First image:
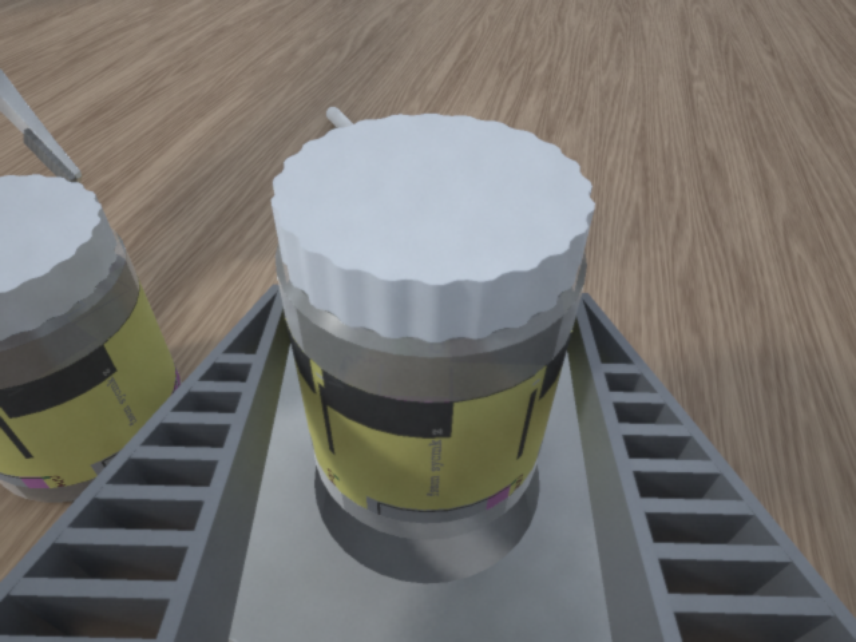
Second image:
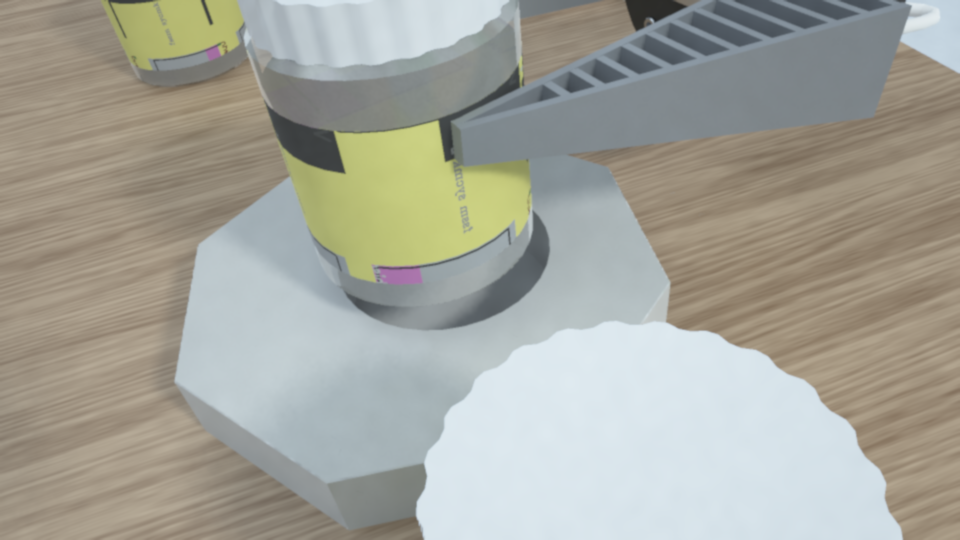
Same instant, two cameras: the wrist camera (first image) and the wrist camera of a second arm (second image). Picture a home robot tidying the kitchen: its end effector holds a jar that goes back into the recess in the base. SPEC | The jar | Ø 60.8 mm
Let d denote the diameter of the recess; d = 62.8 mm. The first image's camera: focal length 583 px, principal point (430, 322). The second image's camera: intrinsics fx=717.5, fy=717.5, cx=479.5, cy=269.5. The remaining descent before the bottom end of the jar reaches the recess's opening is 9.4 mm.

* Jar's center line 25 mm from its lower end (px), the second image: (411, 160)
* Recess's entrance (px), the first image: (427, 470)
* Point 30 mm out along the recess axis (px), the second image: (427, 166)
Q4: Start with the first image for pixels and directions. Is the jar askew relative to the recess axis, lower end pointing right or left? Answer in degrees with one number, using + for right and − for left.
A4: 0
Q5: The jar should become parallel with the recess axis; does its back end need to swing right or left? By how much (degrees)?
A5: 0°
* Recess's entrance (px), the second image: (443, 250)
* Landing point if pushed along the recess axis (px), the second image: (430, 257)
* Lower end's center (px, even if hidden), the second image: (426, 233)
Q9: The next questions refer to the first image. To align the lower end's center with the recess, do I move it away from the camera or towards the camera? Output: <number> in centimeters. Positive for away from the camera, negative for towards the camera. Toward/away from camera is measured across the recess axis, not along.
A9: -0.45
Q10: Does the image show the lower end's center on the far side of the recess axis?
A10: Yes
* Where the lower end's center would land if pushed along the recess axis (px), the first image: (425, 456)
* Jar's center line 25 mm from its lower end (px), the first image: (428, 377)
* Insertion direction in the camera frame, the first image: [-0.02, 0.72, 0.69]
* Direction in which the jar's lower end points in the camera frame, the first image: [-0.02, 0.72, 0.69]
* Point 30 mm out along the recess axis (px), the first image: (429, 403)
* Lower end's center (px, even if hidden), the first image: (426, 437)
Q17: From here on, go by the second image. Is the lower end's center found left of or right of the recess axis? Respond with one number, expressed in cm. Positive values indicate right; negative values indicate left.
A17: -0.40
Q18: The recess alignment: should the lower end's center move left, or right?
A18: Right
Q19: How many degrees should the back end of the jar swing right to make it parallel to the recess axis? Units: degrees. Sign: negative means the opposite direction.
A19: 0
